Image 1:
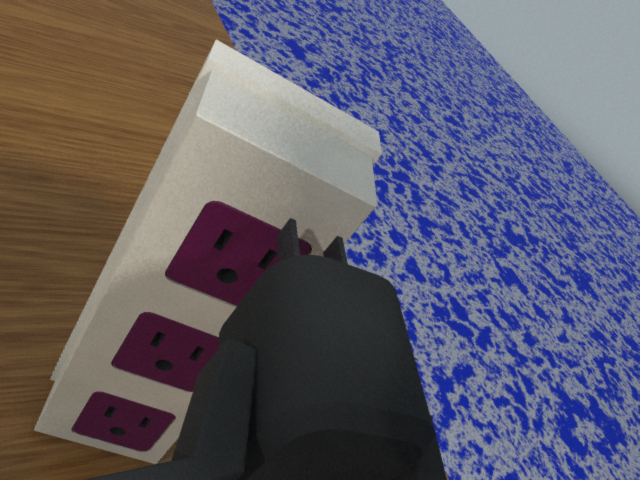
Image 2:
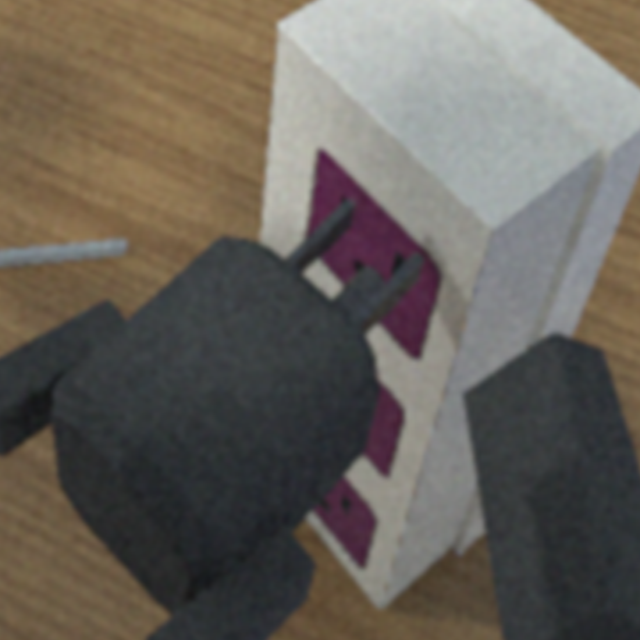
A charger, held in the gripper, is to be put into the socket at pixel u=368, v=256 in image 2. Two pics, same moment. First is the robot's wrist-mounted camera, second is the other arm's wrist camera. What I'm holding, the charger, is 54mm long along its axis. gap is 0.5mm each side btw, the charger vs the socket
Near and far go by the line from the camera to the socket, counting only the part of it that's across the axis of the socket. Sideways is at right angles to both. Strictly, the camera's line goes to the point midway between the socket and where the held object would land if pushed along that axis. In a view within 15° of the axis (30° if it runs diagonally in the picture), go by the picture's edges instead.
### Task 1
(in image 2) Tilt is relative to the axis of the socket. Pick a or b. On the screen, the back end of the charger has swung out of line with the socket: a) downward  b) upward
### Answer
a
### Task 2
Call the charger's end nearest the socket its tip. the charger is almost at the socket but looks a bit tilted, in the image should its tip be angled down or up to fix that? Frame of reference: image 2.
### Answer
its tip should be angled down.
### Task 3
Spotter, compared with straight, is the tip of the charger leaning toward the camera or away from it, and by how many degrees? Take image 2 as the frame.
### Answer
Away from the camera, 3.2°
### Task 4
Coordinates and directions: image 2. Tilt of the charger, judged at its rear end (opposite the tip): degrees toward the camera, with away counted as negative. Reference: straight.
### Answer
3.2°
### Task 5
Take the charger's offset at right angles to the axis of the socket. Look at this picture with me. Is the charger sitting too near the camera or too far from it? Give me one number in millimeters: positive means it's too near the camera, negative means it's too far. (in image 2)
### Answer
+20.4 mm
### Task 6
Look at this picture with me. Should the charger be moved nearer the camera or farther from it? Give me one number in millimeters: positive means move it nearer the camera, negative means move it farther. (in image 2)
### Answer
-20.4 mm
